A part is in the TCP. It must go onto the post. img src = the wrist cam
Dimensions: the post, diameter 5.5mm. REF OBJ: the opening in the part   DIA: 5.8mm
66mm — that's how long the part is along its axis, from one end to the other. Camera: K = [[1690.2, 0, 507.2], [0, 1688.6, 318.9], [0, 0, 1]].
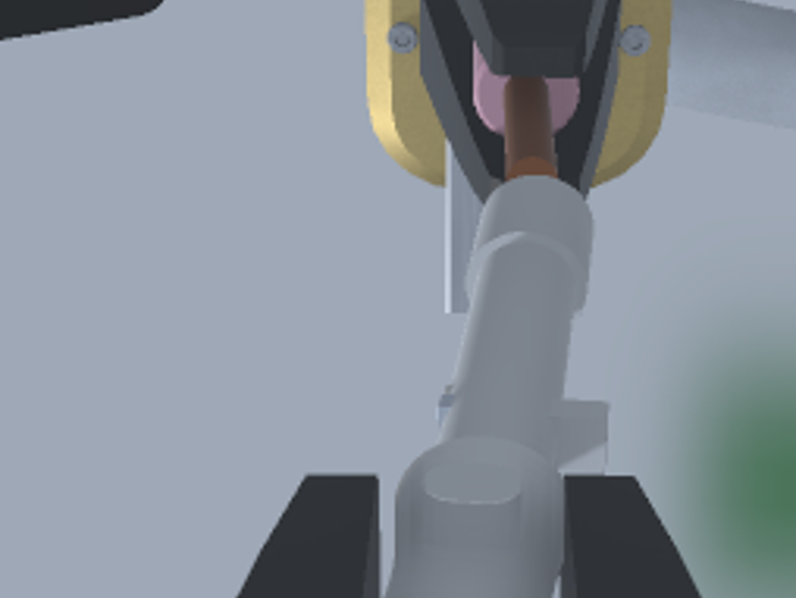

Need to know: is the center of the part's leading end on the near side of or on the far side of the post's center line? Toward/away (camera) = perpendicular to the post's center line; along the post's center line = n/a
near side
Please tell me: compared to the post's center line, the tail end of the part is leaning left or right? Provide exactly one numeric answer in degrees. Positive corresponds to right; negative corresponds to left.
-6.2
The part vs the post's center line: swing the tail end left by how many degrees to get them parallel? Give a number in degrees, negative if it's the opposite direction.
-6.2
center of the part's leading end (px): (537, 225)
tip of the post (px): (532, 181)
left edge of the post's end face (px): (506, 182)
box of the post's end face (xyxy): [506, 157, 558, 204]
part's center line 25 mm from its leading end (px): (513, 356)
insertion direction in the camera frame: [-0.02, -0.48, 0.88]
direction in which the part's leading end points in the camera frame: [0.09, -0.48, 0.87]
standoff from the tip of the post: 20 mm
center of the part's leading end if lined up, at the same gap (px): (538, 264)
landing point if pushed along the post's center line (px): (531, 144)
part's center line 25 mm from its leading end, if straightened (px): (546, 356)
